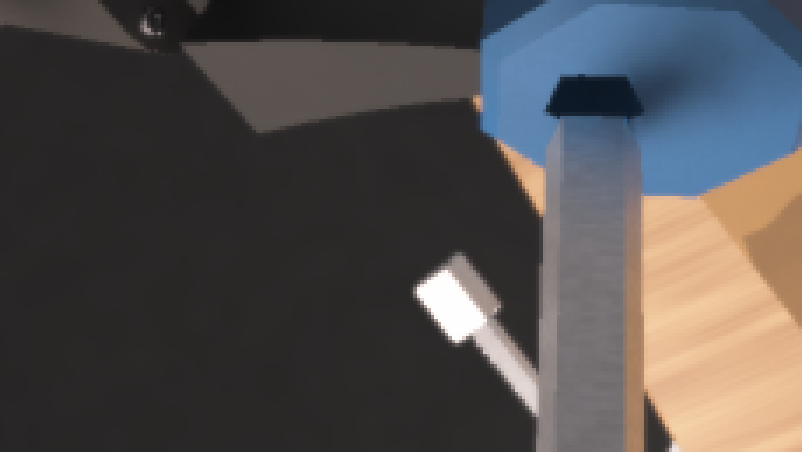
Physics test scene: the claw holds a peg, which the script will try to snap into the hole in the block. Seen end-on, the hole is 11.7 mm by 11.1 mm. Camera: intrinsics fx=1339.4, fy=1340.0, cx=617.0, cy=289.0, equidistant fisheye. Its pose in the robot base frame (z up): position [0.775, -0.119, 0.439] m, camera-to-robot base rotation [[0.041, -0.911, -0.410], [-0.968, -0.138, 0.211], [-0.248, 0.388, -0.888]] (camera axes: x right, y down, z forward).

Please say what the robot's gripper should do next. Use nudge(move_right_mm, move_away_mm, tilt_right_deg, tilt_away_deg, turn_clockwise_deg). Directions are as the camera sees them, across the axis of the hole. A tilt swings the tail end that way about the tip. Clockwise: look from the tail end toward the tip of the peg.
nudge(0.0, -3.5, 0, 0, 0)
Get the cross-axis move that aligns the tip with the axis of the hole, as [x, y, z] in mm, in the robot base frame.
[2.8, -0.5, 2.0]
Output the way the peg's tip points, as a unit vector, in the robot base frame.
[0.58, 0.23, -0.78]
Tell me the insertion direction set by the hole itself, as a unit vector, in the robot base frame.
[0.58, 0.23, -0.78]
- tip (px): [593, 137]
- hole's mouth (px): [594, 102]
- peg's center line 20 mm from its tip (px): [592, 288]
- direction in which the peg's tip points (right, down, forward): [0.00, -0.86, 0.50]
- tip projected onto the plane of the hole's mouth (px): [593, 120]
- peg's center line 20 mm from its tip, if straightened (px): [592, 288]
